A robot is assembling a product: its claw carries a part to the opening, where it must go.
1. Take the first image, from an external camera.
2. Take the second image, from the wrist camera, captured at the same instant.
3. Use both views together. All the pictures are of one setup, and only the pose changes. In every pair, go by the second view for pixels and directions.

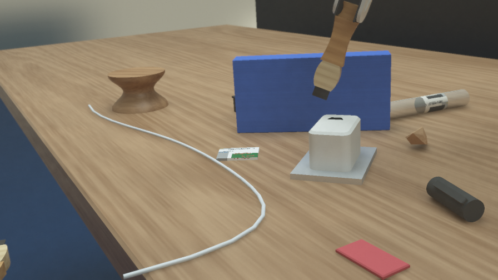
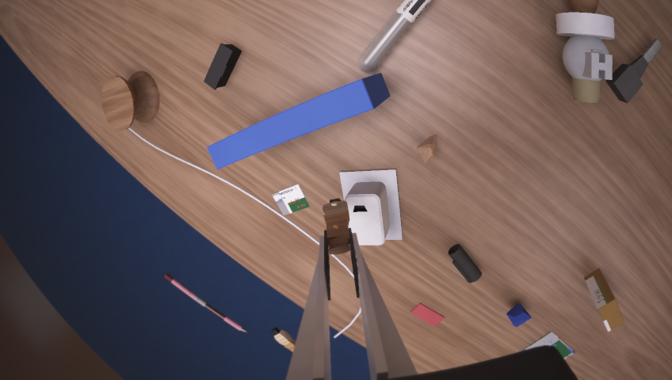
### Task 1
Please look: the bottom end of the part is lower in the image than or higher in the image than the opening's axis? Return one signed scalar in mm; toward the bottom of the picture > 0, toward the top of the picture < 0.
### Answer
-9

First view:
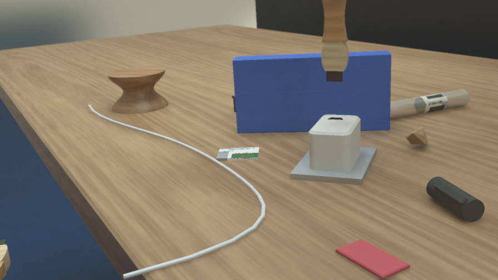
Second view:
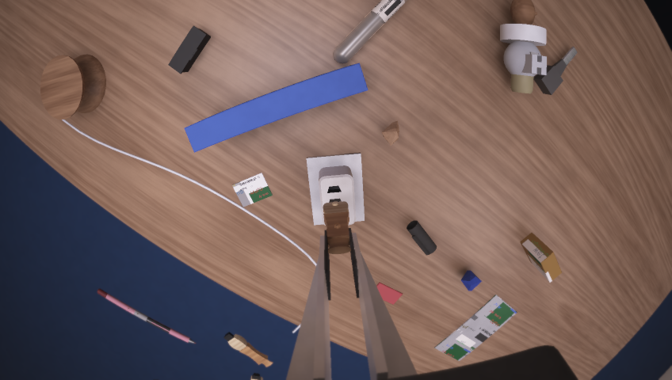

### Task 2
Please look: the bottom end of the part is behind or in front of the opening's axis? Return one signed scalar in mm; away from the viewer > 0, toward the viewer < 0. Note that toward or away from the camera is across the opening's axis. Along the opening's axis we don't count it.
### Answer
0

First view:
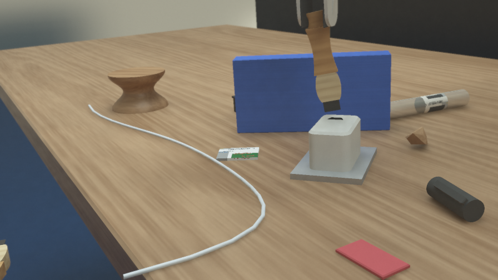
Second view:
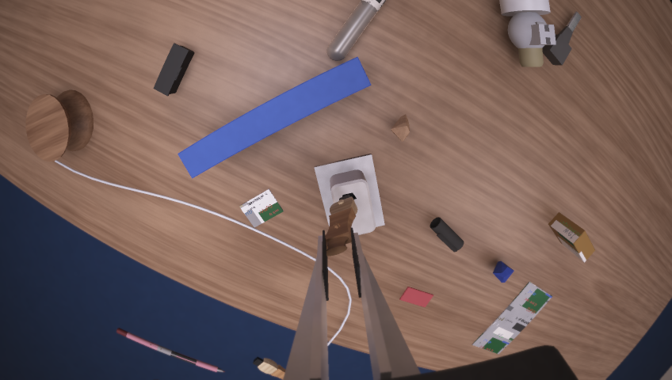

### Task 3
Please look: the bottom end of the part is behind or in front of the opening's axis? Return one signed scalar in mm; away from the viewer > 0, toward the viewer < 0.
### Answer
-1
